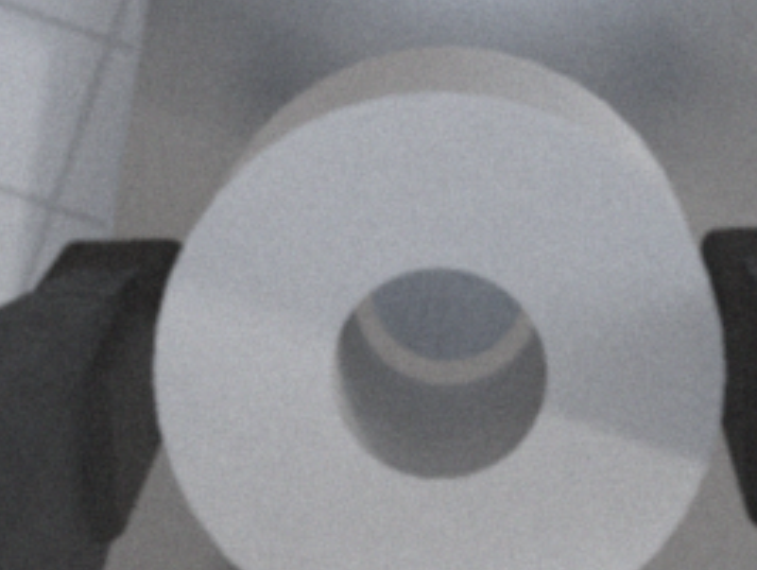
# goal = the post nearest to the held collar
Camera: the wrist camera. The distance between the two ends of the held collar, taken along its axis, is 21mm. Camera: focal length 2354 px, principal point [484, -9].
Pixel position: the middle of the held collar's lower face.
[447, 292]
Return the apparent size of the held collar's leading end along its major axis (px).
494 px
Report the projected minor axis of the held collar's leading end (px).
481 px
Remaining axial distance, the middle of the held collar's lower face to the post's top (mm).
Hard to tell when looking along the axis: probably 0 to 7 mm. A look from the side would help.
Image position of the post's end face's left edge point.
[369, 284]
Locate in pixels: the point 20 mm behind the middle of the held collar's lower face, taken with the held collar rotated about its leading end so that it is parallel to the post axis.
[440, 369]
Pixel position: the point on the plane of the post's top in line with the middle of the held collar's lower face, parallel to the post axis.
[448, 284]
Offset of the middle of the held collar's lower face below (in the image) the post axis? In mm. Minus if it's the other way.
0.0
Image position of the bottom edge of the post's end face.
[448, 361]
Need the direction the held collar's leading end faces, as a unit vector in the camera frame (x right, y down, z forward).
[0.01, -0.10, 0.99]
